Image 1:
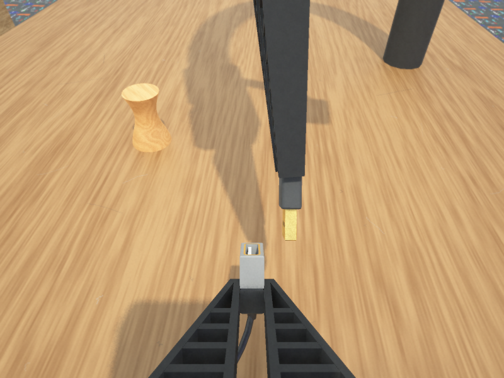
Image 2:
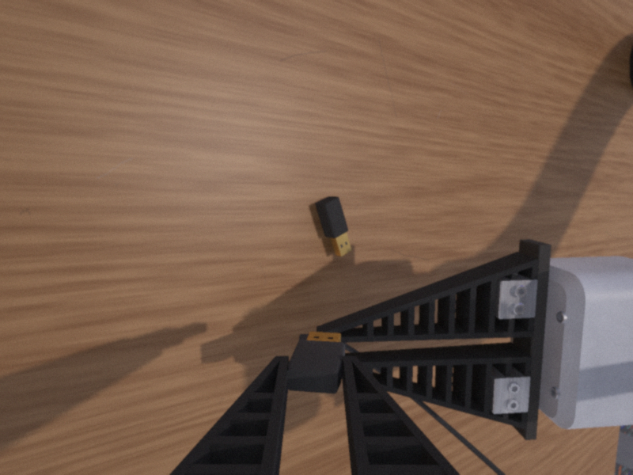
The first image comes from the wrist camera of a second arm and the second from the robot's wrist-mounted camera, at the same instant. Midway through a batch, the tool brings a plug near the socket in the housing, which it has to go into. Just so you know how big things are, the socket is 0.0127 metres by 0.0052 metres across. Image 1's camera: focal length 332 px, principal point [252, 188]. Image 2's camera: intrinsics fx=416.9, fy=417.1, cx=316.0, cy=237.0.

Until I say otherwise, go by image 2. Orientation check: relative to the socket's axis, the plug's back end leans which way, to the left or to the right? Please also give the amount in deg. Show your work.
Tip at [325, 337]
30 mm back along its center line: [314, 373]
If it were straight, that would be at [326, 374]
The difference has a component of 12.3 px to the left
At about 3.16 px/mm, that's 12.3 / 3.16 = 3.9 mm
Its back end leans asin(3.9 / 30) = 7° that way, so its tip points to the right
Answer: 7 degrees left

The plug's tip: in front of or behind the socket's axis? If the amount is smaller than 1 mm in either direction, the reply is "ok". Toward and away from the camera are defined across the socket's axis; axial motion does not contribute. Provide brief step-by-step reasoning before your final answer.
Image 2: tip at [325, 337], socket at [318, 366]
Image 1: tip at [289, 237], socket at [252, 249]
Let g be the gap along the axis, d the offset away from image 2's camera, and s the offset to the right in image 2
s ≈ 3.1 mm
In image 2 it looks -10.7 mm out along the axis: 0.44 g + 0.9 d - 0.02 s = -10.7
In image 1 it looks 4.3 mm out along the axis: 0.95 g - 0.01 d - 0.33 s = 4.3
Solving: g = 5.5 mm, d = -14.5 mm
Answer: in front

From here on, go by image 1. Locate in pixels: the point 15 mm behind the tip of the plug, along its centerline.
[289, 199]

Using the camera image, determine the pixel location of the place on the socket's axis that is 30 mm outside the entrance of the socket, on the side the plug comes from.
[252, 175]

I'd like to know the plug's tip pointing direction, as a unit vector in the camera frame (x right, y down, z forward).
[-0.01, 1.00, 0.02]

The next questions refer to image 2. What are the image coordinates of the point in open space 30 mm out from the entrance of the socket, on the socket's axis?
[318, 407]

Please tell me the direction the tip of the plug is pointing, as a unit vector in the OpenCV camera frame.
[0.13, -0.14, 0.98]

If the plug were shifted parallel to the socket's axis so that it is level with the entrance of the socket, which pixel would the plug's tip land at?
[324, 332]

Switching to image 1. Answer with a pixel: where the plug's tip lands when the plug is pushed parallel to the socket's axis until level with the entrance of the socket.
[288, 251]
